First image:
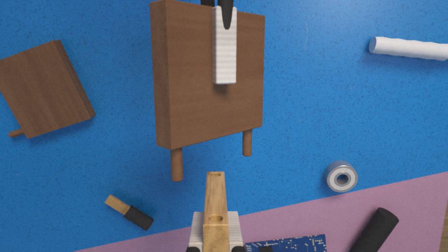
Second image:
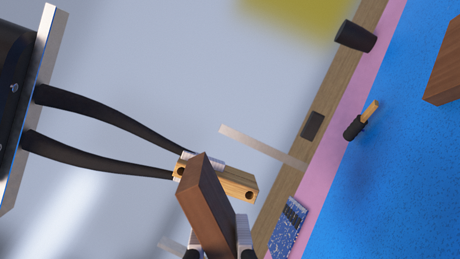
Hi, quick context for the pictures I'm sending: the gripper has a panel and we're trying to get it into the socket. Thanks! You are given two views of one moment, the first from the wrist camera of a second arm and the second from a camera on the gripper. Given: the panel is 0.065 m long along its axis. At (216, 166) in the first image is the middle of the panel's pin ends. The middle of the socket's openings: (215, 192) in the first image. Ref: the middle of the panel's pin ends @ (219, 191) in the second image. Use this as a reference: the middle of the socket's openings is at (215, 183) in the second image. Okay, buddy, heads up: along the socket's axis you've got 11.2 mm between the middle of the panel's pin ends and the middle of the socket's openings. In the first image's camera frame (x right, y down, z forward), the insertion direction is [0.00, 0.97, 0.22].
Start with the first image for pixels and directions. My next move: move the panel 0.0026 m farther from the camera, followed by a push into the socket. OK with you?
No. That move goes the wrong way. Twist the panel 45° counterclockwise, as seen from its tail end. Shift the panel 0.0026 m closer to the camera. Then guide it straight in.
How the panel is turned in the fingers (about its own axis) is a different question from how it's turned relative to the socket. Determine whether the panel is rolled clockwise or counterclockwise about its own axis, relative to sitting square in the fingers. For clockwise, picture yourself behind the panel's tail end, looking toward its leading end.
counterclockwise
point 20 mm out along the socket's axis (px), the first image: (215, 149)
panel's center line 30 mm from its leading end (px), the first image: (215, 98)
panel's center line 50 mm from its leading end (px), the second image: (220, 235)
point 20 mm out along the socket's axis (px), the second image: (215, 195)
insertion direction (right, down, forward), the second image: [-0.02, -0.15, 0.99]
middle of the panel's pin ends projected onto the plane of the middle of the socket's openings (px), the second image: (219, 185)
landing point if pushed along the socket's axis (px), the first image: (216, 190)
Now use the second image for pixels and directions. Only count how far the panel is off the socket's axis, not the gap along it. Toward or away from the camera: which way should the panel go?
Toward the camera
